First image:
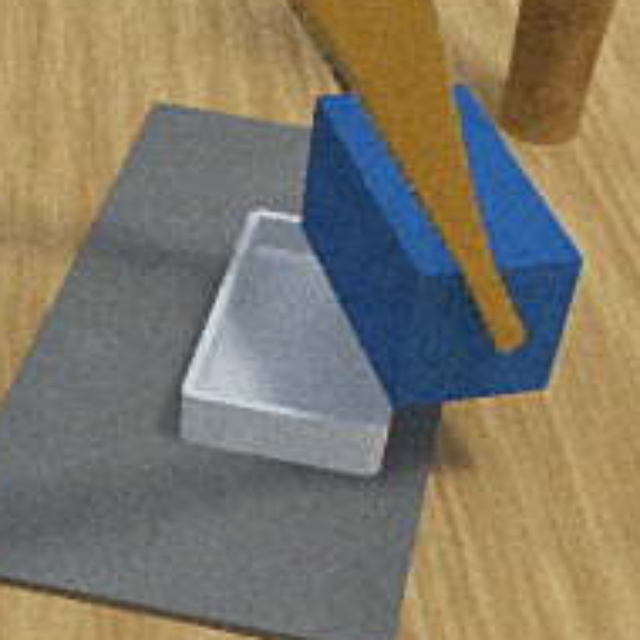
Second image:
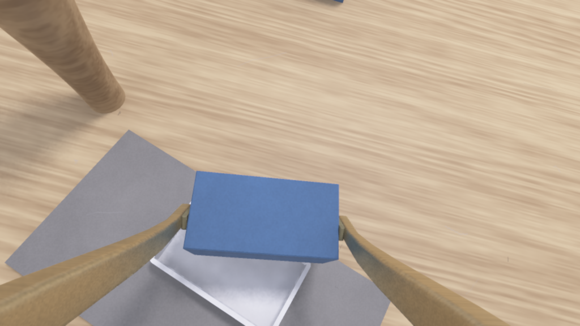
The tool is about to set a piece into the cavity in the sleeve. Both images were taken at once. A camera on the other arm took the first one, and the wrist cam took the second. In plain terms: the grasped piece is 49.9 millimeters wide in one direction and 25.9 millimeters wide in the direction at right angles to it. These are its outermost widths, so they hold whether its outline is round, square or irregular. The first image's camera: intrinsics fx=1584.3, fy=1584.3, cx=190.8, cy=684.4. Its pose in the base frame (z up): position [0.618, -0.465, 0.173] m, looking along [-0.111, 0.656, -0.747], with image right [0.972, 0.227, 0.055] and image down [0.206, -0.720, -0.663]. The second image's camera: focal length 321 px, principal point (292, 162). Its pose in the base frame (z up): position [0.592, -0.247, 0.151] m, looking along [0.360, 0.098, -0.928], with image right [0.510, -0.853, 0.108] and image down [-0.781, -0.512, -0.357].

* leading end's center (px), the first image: (416, 305)
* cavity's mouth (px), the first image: (313, 312)
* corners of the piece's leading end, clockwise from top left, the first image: (299, 227), (437, 213), (545, 390), (392, 410)
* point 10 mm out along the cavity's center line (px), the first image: (320, 263)
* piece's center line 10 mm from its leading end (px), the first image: (426, 254)
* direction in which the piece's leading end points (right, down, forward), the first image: [-0.05, 0.64, 0.76]
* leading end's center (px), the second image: (262, 226)
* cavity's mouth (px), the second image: (232, 261)
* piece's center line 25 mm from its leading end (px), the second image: (266, 214)
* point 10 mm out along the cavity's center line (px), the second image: (230, 259)
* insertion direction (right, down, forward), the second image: [-0.11, 0.36, 0.93]
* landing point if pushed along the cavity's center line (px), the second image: (262, 229)
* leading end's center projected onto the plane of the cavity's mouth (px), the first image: (409, 342)

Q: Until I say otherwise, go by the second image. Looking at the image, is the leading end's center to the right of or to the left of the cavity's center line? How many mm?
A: right, 12.0 mm

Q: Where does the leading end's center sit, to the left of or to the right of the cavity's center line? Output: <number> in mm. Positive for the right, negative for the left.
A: 12.0

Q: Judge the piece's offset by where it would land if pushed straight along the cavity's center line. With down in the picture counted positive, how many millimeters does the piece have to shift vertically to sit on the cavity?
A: 13.1 mm

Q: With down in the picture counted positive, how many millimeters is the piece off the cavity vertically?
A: -13.1 mm

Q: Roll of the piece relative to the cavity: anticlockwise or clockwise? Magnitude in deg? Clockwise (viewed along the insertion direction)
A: anticlockwise, 28 degrees

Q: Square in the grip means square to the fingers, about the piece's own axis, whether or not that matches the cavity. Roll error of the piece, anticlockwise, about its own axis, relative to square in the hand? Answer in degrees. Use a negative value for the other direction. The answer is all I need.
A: 0

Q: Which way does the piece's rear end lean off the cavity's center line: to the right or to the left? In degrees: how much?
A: right, 1 degree

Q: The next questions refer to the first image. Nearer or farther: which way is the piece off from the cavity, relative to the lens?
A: Nearer

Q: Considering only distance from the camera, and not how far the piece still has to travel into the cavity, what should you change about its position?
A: Move it farther from the camera
